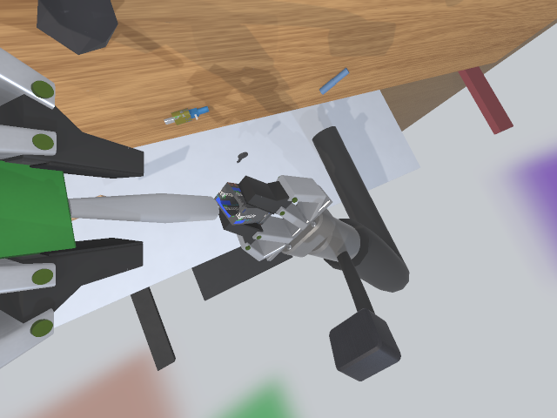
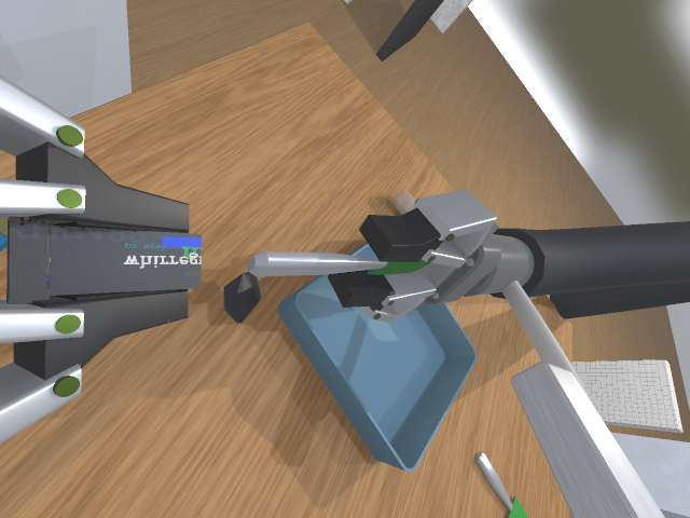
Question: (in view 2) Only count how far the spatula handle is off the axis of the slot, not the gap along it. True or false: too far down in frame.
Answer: True
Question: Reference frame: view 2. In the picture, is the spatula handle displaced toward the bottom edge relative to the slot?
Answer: Yes
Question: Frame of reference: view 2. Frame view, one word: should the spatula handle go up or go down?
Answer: up
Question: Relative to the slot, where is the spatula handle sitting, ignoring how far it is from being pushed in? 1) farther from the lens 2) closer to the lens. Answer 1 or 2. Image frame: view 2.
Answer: 2
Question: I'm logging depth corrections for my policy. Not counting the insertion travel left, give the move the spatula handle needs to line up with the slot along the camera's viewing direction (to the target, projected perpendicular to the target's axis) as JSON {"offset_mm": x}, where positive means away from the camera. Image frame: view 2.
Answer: {"offset_mm": 5.7}
